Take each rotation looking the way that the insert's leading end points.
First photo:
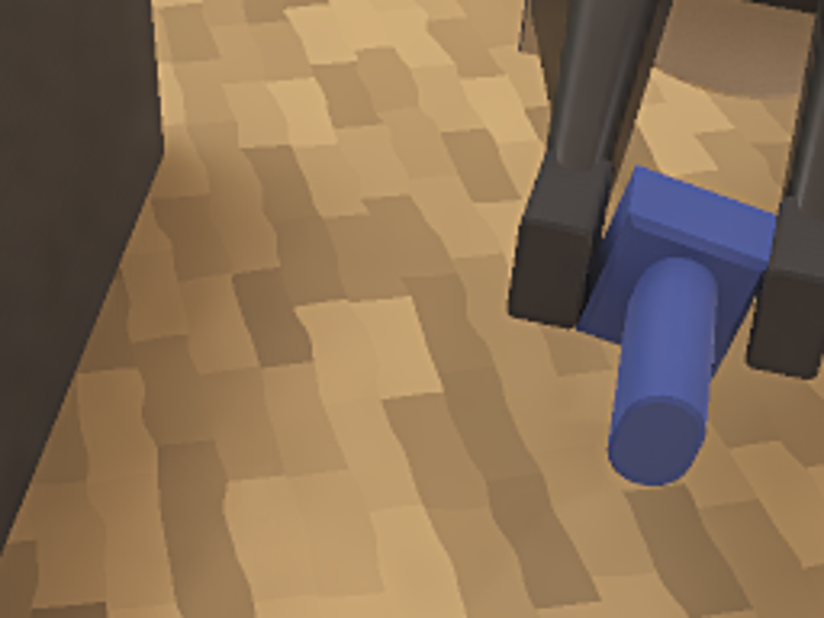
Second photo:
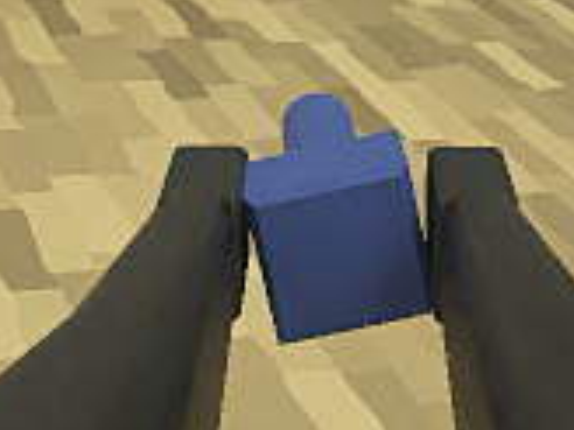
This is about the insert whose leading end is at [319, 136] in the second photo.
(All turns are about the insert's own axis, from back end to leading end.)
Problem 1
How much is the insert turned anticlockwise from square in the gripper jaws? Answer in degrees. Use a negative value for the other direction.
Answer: 12
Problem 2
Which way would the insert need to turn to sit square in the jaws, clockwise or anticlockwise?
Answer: Clockwise
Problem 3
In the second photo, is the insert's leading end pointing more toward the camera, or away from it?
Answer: Away
